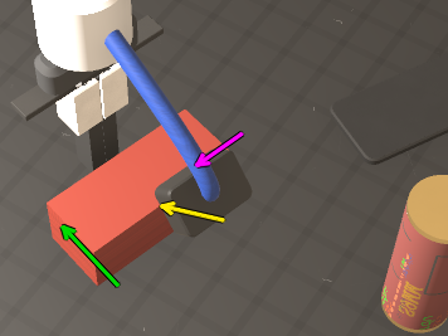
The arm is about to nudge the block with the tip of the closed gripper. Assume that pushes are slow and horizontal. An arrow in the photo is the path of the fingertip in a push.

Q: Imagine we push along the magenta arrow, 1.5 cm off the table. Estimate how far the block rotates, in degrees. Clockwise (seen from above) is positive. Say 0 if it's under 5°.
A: 0
